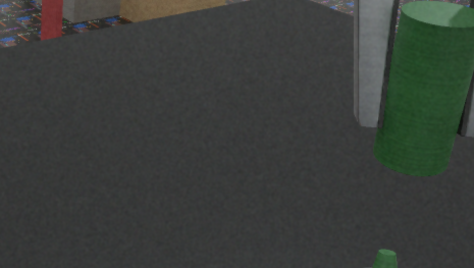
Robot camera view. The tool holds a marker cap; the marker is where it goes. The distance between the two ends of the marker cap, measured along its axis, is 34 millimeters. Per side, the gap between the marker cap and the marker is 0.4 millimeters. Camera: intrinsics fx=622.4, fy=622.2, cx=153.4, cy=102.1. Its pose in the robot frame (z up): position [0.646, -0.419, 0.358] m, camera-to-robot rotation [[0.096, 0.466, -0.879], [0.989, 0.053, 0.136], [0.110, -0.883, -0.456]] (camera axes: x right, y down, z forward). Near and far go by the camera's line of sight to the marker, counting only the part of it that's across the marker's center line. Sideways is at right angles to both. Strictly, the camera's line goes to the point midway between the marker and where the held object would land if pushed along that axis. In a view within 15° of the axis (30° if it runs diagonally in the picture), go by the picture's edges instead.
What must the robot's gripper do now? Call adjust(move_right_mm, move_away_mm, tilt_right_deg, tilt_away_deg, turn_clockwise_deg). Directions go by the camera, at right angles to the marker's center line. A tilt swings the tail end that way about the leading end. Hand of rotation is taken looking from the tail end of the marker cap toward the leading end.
adjust(-2.0, -2.4, -5, 19, 0)
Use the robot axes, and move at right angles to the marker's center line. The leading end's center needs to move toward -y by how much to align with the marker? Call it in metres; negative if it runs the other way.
+0.003
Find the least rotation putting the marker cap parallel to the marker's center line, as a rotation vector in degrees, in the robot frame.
[-6, -19, -2]
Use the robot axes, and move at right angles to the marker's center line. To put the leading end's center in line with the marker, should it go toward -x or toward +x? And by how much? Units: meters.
0.001 m +x
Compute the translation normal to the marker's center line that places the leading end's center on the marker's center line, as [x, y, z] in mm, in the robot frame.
[1.0, -2.9, 0.3]
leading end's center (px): (409,157)
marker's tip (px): (387,252)
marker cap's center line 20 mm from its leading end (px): (428,75)
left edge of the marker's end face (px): (378,250)
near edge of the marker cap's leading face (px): (406,175)
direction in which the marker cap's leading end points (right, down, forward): [-0.01, 0.89, 0.46]
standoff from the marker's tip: 0.022 m
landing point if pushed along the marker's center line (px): (397,250)
